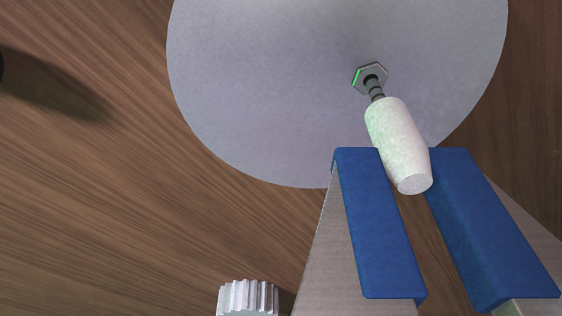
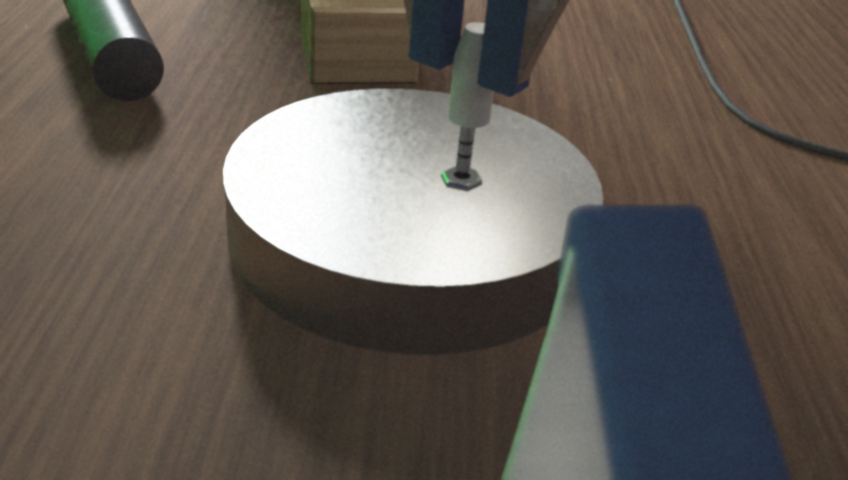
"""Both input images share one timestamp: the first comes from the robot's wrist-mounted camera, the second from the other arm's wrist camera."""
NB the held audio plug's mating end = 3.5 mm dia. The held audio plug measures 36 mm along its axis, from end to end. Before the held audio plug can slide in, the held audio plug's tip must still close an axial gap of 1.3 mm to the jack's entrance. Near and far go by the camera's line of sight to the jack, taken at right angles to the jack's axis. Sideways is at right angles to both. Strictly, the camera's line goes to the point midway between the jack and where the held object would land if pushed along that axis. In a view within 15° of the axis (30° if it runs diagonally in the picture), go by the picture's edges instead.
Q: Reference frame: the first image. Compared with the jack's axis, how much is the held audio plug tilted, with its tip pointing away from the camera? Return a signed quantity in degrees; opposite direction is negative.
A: 0
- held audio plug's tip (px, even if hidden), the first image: [371, 83]
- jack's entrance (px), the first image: [370, 80]
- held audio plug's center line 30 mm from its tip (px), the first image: [405, 162]
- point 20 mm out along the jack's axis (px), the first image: [390, 126]
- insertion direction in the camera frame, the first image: [-0.01, -0.71, 0.70]
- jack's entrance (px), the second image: [462, 175]
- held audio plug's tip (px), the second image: [462, 170]
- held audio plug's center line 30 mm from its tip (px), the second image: [476, 53]
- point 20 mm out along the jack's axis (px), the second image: [471, 99]
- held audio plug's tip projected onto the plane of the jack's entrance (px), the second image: [462, 175]
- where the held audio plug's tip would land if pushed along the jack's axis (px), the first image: [370, 80]
